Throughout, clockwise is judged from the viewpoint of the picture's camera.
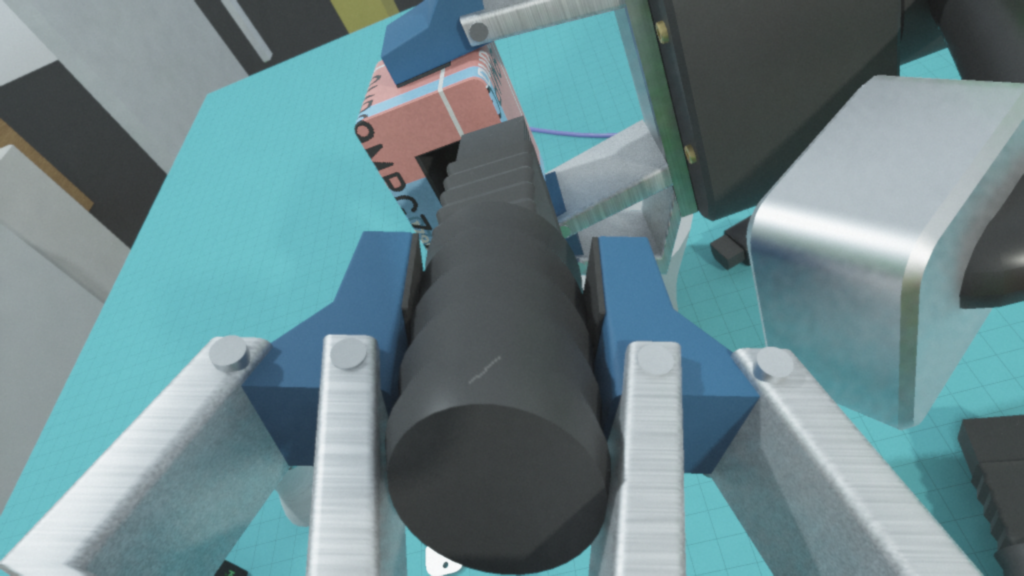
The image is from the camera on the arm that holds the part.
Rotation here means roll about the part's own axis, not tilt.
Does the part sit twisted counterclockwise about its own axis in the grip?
yes
